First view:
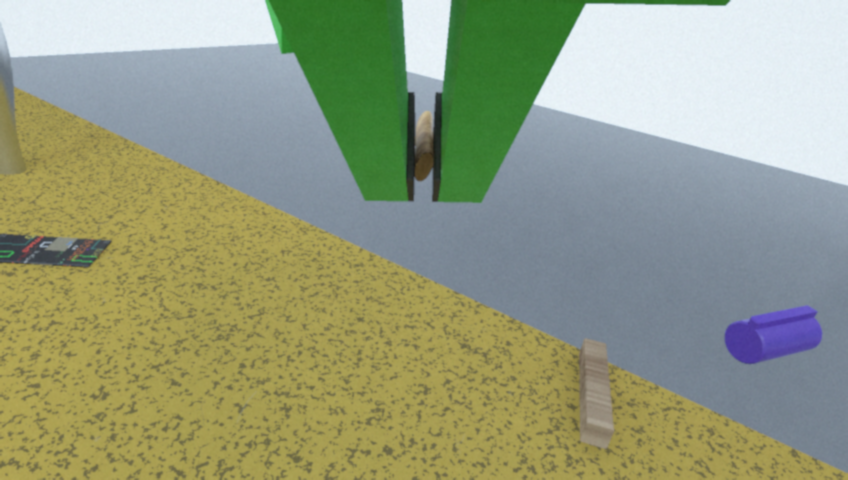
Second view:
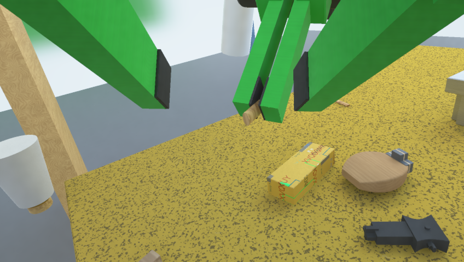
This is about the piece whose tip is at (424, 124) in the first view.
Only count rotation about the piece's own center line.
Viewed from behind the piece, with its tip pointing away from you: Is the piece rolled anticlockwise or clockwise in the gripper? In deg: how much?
Clockwise, 18°
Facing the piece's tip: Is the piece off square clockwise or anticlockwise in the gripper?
Anticlockwise
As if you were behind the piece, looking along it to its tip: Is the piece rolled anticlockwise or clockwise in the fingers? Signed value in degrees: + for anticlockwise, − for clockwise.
-18
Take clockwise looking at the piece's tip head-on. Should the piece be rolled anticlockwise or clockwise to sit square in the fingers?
Clockwise
